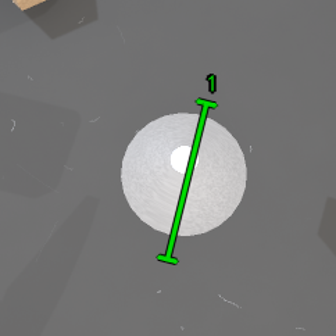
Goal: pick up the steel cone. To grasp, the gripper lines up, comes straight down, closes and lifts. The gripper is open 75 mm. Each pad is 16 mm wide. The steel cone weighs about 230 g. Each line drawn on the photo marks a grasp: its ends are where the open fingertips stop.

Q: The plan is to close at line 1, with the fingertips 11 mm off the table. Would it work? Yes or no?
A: No
